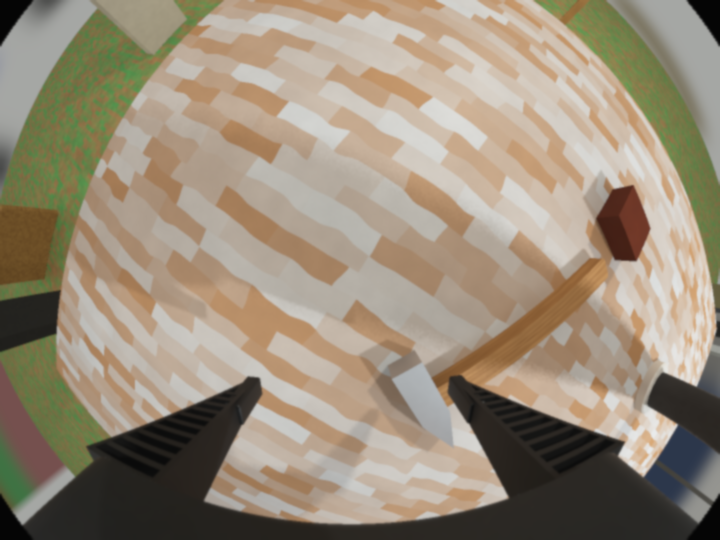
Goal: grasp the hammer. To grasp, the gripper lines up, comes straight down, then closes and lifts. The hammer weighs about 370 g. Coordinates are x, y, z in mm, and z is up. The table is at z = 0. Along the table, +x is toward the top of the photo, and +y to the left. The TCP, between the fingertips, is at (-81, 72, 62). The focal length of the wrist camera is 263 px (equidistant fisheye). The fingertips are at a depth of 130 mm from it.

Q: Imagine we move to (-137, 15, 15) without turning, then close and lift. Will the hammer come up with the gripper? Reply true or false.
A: true
